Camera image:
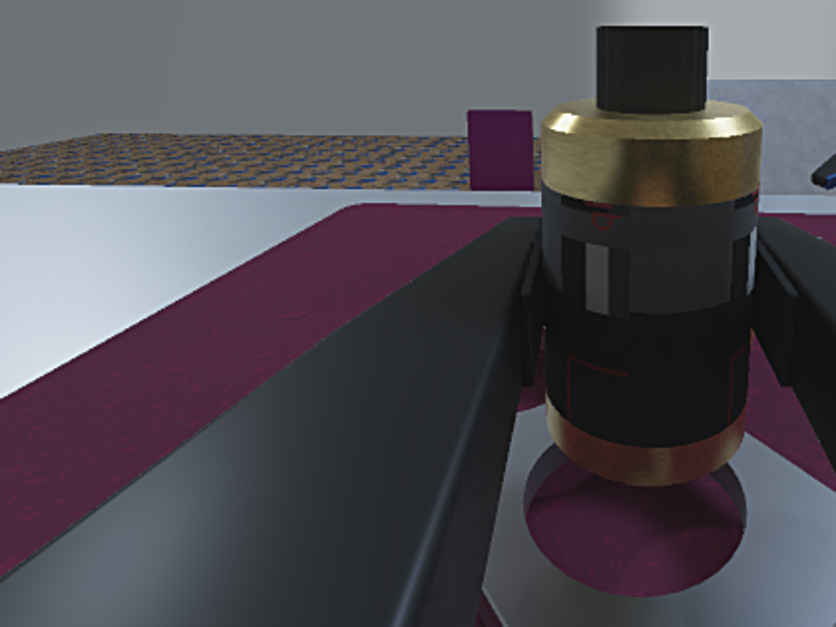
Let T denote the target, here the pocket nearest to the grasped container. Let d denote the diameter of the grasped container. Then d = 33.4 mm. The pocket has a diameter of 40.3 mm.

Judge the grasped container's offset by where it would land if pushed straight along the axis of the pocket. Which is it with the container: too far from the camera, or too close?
Too close to the camera, 3 mm.
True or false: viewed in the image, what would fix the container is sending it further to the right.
False
